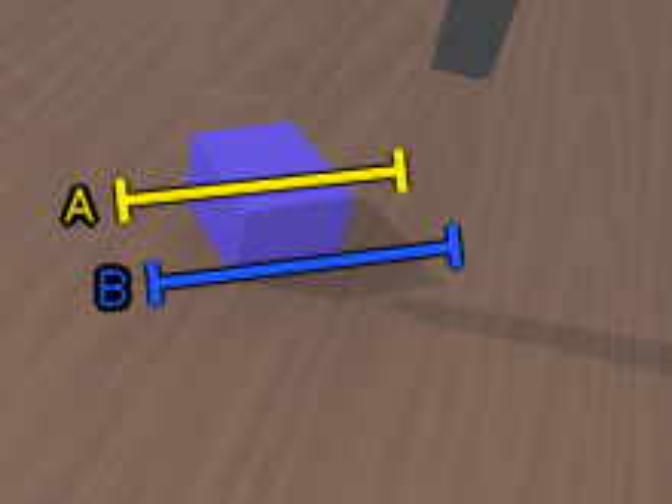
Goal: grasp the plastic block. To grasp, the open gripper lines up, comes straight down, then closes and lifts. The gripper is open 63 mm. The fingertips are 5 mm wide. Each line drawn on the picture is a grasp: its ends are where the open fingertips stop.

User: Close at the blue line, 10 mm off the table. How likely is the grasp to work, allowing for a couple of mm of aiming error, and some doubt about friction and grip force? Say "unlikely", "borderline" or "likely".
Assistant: unlikely
